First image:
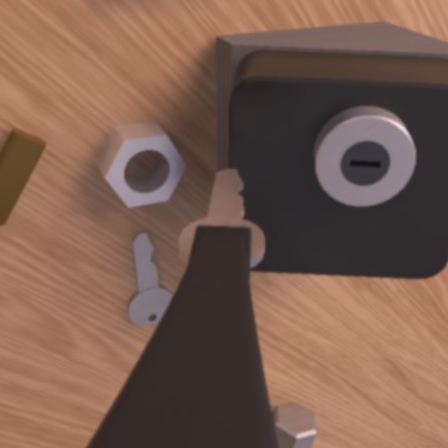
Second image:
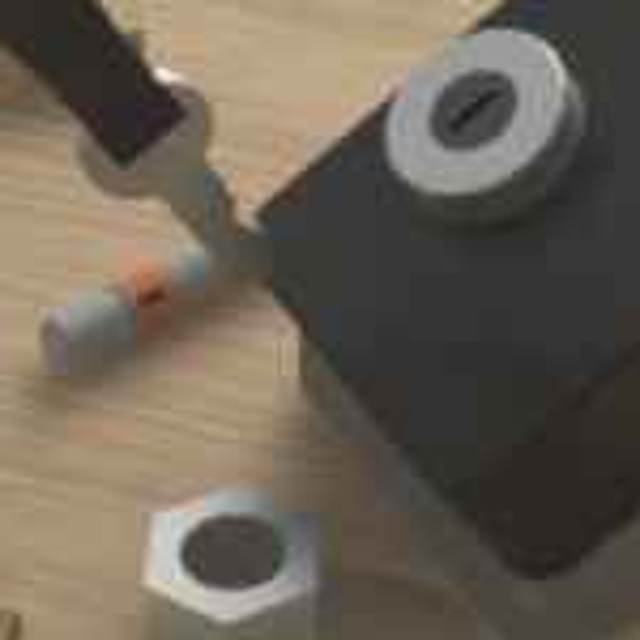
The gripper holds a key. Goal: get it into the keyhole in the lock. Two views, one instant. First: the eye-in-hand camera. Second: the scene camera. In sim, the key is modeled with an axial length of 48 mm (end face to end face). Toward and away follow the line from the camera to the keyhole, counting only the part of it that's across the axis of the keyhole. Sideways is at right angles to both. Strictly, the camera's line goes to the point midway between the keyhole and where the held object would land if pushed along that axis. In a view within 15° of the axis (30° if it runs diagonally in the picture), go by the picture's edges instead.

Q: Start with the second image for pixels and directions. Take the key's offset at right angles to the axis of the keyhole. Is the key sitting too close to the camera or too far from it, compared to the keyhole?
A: Too close
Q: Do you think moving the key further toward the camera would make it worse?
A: Yes
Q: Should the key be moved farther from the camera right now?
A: Yes
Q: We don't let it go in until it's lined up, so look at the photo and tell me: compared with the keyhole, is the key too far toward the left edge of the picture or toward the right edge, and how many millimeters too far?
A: Toward the left edge, 39.4 mm
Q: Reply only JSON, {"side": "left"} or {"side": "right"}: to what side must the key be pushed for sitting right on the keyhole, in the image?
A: {"side": "right"}
